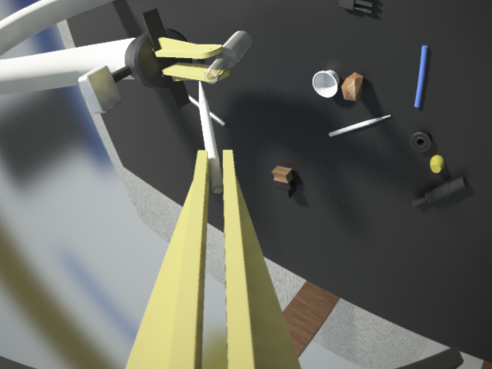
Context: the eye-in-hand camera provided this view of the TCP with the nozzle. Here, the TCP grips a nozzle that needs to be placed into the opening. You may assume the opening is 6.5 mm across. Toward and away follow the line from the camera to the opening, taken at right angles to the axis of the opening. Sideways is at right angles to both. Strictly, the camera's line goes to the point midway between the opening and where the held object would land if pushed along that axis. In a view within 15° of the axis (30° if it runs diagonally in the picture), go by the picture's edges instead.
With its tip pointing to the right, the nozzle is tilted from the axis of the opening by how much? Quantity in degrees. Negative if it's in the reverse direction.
-22
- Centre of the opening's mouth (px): (210, 77)
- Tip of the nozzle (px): (199, 81)
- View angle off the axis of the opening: 33 degrees
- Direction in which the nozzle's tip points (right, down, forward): [-0.15, -0.65, 0.75]
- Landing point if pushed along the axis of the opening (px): (204, 75)
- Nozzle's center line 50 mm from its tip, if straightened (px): (169, 116)
